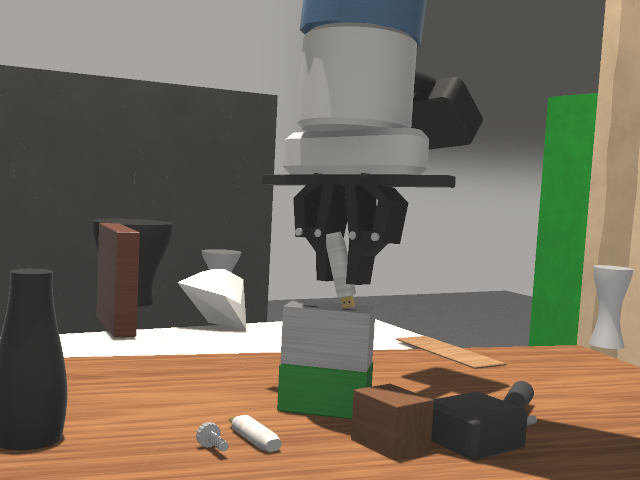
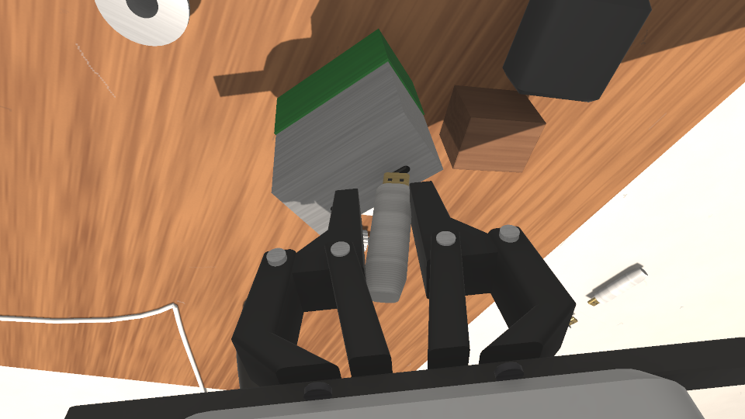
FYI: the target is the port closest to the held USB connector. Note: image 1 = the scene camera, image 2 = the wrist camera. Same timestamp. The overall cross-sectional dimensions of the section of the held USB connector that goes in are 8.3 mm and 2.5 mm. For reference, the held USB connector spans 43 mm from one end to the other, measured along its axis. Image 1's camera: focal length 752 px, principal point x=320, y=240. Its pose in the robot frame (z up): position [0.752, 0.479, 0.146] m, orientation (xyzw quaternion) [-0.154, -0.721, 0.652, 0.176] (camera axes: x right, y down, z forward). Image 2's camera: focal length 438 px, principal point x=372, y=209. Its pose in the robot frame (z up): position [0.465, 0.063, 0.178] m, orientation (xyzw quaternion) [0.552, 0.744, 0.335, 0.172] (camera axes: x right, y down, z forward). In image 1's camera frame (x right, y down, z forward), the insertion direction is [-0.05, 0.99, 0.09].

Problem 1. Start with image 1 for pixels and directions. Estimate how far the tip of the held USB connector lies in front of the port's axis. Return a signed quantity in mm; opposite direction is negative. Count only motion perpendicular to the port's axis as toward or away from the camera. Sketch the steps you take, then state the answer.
Image 1: leading end at x=349, y=307, port at x=349, y=309
Image 2: leading end at x=396, y=174, port at x=397, y=174
Let g be the gap along the axis, d the offset away from image 1's camera, and s the offset to the right in image 1
s ≈ 0.1 mm
In image 1 it looks 1.2 mm out along the axis: 0.98 g + 0.18 d = 1.2
In image 2 it looks 0.2 mm out along the axis: 0.65 g - 0.67 d - 0.36 s = 0.2
Solving: g = 1.1 mm, d = 0.7 mm
Answer: -0.7

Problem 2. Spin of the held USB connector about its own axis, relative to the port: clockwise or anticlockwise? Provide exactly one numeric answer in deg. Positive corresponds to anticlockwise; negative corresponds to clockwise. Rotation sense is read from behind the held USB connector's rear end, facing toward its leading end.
-29

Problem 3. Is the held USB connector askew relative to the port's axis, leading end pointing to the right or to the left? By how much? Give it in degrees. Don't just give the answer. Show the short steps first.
Leading end at x=349, y=307
30 mm back along its center line: x=338, y=256
If it were straight, that would be at x=352, y=255
The difference has a component of 14.1 px to the left
At about 1.77 px/mm, that's 14.1 / 1.77 = 8.0 mm
Its rear end leans asin(8.0 / 30) = 15° that way, so its leading end points to the right
Answer: right, 15°

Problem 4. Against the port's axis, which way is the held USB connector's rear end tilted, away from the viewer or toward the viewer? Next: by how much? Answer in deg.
away, 3°
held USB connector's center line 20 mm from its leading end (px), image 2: x=391, y=225
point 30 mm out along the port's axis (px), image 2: x=414, y=243
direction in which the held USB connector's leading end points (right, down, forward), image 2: [0.12, -0.78, 0.61]
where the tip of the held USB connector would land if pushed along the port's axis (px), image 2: x=396, y=172
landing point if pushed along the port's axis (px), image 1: x=349, y=309

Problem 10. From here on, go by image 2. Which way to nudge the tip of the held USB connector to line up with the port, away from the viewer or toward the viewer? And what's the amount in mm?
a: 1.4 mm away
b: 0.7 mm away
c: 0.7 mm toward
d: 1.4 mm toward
b

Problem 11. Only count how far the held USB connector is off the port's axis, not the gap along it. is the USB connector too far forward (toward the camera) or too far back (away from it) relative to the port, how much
too far forward, 0.7 mm
